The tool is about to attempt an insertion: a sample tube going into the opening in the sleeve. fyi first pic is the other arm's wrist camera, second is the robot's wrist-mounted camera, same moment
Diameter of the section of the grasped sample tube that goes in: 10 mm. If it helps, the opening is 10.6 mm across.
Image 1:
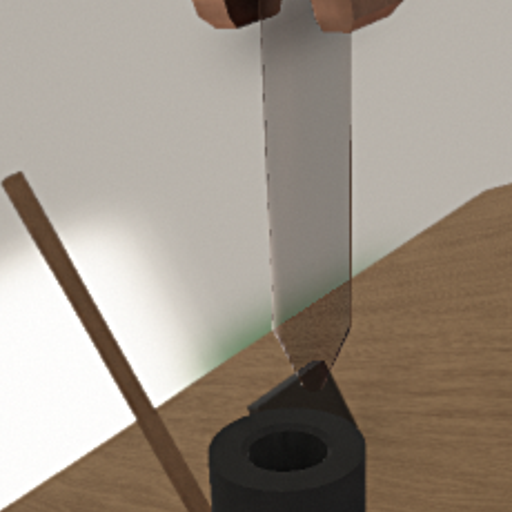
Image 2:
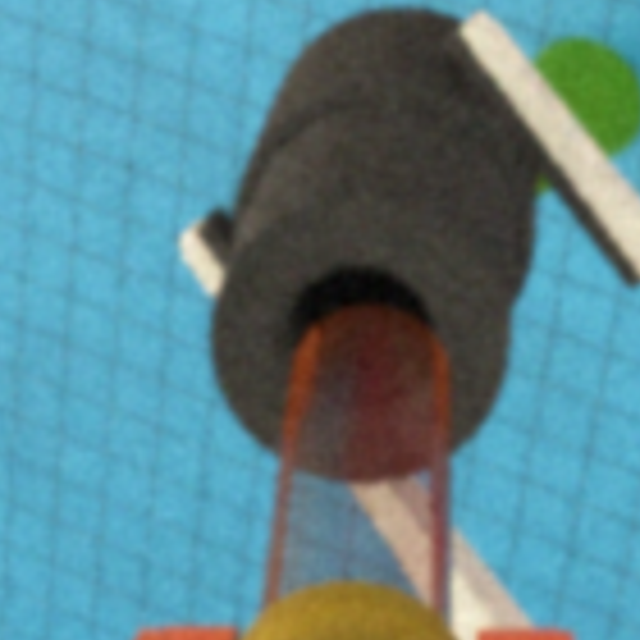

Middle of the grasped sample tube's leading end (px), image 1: (313, 386)
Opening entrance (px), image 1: (287, 446)
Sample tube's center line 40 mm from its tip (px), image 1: (307, 77)
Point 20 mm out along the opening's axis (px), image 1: (282, 305)
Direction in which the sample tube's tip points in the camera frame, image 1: [0.00, 0.91, 0.41]
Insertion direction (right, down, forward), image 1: [0.00, 0.94, 0.35]
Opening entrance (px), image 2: (359, 343)
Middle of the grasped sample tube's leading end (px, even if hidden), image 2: (374, 329)
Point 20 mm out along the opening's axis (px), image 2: (336, 446)
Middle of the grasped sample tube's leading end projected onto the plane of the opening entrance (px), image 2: (381, 293)
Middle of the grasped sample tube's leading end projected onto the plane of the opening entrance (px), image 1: (314, 438)
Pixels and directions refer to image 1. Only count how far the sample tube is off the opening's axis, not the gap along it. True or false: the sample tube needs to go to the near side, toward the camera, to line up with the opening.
True
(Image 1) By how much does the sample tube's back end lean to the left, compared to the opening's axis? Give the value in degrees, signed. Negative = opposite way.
0.1
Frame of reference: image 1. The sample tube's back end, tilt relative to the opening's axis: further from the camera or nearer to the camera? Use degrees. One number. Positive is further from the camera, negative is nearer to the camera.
-3.6
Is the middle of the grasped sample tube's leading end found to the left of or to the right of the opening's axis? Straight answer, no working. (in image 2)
Right
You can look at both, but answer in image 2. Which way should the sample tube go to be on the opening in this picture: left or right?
left
